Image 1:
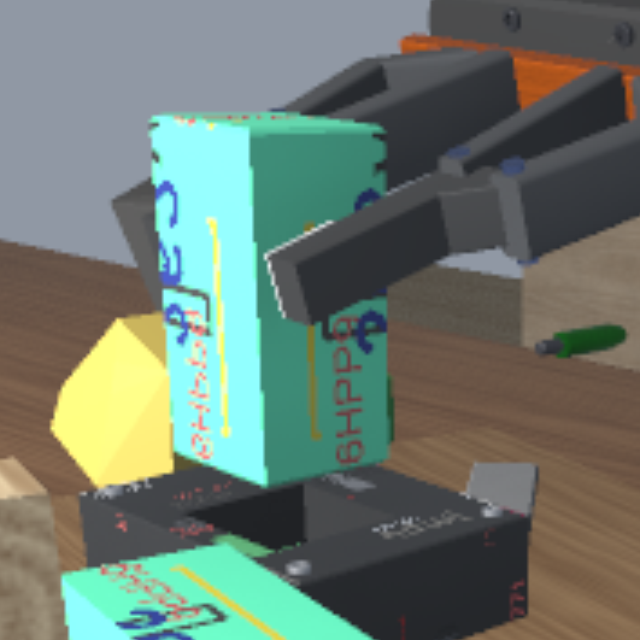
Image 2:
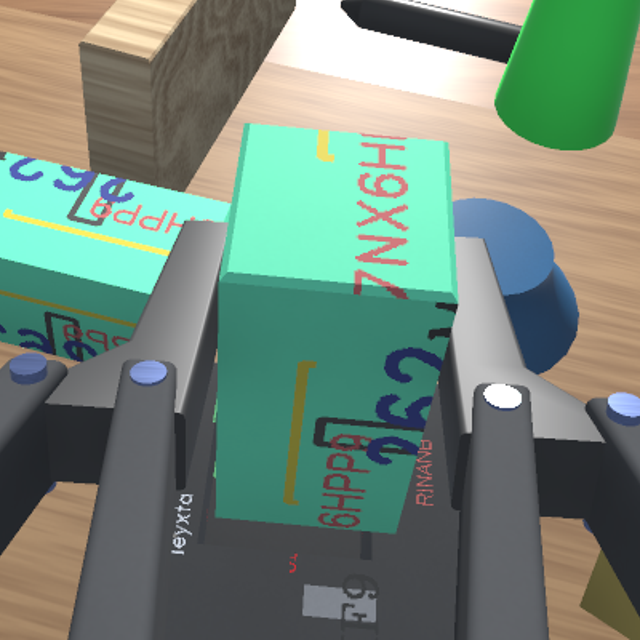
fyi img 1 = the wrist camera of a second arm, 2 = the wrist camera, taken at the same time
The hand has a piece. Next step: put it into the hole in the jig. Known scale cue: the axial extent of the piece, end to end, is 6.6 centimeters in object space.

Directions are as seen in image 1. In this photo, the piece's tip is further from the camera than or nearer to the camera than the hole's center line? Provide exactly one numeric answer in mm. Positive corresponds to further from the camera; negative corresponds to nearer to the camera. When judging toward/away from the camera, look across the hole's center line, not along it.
3.1
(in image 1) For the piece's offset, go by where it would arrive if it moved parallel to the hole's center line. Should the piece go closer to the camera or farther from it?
Closer
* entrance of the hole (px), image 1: [289, 515]
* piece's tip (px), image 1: [282, 459]
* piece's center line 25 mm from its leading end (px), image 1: [276, 337]
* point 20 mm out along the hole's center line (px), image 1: [283, 421]
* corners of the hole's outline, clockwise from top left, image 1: [181, 513], [303, 483], [396, 517], [273, 551]
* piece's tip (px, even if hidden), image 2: [310, 448]
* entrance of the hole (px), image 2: [290, 473]
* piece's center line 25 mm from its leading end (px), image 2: [320, 369]
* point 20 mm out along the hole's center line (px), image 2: [298, 414]
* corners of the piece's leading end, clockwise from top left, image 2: [240, 374], [389, 388], [389, 530], [221, 515]
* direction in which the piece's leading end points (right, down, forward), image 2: [-0.07, 0.72, 0.69]
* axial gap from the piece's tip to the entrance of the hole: 11.3 mm
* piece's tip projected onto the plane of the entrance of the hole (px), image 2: [305, 479]
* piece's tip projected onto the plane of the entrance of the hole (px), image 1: [285, 510]
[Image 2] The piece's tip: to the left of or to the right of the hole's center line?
right
